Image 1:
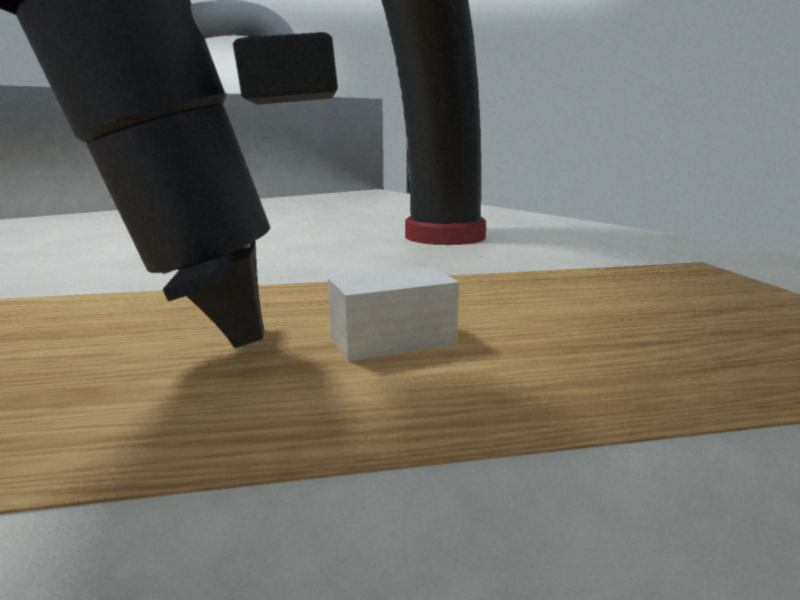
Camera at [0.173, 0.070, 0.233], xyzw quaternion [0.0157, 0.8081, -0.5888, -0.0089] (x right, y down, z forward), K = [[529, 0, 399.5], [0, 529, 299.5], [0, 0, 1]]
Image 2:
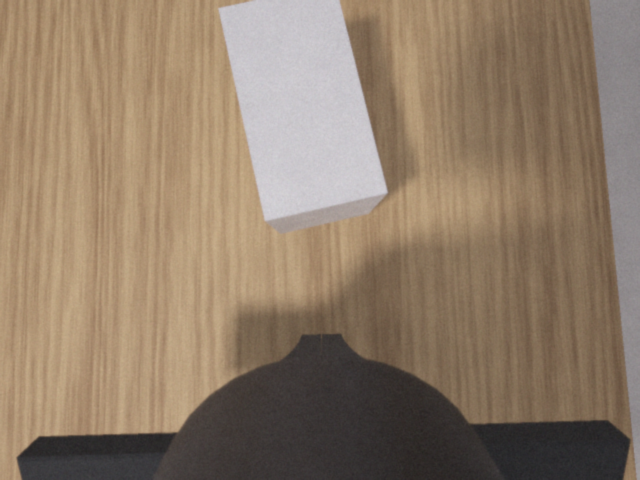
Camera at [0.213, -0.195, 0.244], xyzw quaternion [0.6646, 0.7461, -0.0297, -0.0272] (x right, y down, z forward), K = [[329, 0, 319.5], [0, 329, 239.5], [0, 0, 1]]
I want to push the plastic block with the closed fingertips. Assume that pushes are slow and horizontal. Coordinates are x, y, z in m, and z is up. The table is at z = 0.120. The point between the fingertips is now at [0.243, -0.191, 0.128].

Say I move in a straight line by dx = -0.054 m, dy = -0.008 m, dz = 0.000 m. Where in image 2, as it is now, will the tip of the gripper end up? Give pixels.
[316, 196]

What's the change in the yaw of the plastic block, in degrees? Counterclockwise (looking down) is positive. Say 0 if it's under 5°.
0

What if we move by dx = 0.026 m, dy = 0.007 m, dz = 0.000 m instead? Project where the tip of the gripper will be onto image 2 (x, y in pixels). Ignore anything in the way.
[334, 435]

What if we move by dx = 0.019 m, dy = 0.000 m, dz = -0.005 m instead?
[316, 406]

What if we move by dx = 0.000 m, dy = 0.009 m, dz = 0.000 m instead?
[347, 356]

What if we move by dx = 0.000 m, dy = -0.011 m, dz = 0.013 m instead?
[286, 360]

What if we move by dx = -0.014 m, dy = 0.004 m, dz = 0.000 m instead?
[337, 313]
